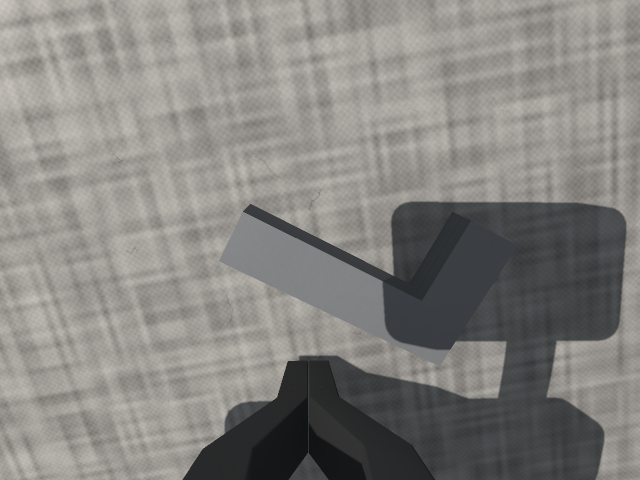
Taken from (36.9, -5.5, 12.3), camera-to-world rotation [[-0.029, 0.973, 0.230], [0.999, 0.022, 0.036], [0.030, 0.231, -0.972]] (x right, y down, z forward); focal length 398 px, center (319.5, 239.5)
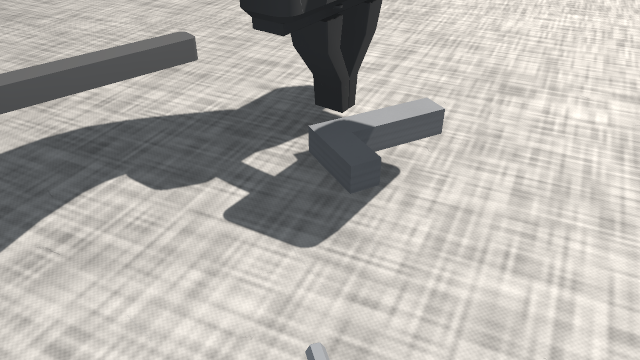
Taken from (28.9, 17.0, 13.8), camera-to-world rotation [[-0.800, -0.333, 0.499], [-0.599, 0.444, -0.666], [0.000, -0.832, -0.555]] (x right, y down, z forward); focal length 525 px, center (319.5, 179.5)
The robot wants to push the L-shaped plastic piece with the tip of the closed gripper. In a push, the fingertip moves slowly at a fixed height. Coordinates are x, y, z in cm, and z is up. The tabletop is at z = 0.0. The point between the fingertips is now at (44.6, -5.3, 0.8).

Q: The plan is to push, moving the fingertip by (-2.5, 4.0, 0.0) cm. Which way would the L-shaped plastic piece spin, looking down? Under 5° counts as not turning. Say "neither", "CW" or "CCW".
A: CCW
